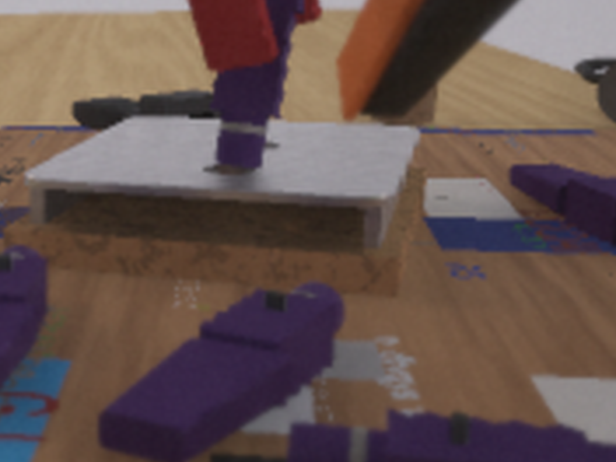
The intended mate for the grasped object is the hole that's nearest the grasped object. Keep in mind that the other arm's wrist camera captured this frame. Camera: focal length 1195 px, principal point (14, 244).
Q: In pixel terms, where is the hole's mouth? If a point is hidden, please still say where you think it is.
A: (229, 169)
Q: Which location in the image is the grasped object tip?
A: (237, 165)
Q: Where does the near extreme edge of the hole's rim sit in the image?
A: (229, 174)
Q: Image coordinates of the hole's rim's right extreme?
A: (256, 169)
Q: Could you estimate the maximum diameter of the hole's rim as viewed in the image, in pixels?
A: 54 px
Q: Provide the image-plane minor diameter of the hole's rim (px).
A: 10 px
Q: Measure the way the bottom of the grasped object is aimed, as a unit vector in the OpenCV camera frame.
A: [-0.13, 0.98, 0.12]
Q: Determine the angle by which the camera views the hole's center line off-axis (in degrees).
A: 79°
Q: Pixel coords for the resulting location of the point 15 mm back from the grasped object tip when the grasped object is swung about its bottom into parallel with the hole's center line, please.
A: (239, 92)
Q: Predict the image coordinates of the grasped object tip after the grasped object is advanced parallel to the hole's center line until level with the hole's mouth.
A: (237, 170)
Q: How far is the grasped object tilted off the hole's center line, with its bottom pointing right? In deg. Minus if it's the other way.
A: -7
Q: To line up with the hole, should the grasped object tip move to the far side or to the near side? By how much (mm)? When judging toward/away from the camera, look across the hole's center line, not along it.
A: Hard to tell from this view: somewhere between 7.0 mm to the near side and 9.0 mm to the far side. A closer look or another angle would help.
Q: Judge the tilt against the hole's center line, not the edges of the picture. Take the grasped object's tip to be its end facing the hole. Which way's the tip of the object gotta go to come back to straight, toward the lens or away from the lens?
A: Away
